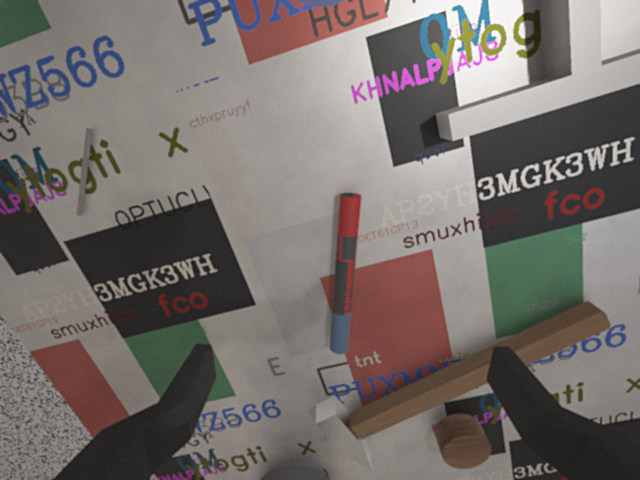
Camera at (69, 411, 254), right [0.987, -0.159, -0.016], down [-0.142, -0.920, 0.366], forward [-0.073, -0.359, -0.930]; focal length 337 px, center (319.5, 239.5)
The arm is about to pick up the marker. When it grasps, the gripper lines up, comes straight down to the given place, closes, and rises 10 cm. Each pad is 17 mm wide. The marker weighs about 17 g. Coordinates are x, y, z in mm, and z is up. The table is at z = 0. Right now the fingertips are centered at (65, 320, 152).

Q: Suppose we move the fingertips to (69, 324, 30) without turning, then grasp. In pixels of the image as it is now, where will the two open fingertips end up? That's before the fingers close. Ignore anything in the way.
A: (270, 237) and (417, 238)

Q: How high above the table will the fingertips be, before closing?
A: 30 mm

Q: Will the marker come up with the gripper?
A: No.

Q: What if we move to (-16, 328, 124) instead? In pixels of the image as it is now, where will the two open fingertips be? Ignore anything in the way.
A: (61, 327) and (283, 329)

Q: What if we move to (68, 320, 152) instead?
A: (222, 360) and (498, 363)
